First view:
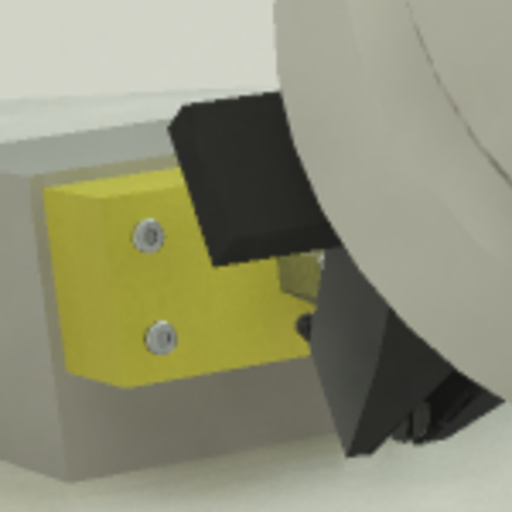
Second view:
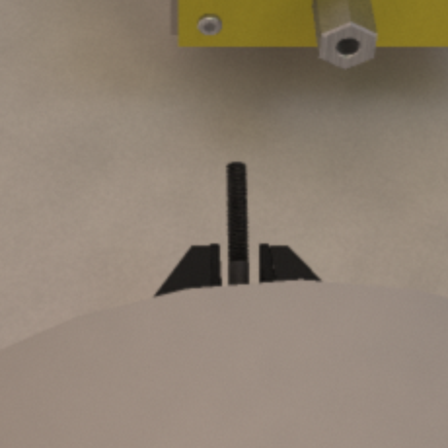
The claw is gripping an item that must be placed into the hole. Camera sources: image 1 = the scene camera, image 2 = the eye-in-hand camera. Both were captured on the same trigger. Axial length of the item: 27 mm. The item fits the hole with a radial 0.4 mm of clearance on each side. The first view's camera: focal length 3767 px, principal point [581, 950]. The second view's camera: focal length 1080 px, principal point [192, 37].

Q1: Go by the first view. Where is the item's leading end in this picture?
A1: [305, 323]
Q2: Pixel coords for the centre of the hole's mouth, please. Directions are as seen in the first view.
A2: [355, 273]
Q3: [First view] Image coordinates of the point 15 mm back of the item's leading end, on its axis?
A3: [363, 377]
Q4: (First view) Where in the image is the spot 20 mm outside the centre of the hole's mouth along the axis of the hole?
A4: [427, 287]
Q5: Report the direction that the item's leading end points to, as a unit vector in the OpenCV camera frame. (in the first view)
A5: [-0.49, -0.53, 0.69]
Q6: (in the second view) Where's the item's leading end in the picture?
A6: [236, 165]
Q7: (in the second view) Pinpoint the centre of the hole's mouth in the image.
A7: [348, 47]
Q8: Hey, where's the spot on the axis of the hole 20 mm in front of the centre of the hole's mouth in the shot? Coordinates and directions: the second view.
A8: [362, 138]
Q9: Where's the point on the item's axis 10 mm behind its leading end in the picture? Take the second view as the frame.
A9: [237, 231]
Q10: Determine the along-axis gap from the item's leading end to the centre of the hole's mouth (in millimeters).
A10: 24.2
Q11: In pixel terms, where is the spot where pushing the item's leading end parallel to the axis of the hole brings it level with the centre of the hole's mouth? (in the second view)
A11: [231, 52]
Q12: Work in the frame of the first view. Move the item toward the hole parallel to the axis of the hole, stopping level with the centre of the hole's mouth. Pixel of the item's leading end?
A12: [221, 305]
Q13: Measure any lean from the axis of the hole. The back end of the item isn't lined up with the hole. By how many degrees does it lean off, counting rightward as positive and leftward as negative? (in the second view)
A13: -2°
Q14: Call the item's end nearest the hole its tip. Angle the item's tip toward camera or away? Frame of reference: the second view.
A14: away
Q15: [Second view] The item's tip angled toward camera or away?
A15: toward
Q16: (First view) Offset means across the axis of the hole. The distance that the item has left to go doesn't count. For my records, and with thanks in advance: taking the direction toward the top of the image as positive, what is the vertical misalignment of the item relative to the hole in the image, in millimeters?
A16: -7.1 mm
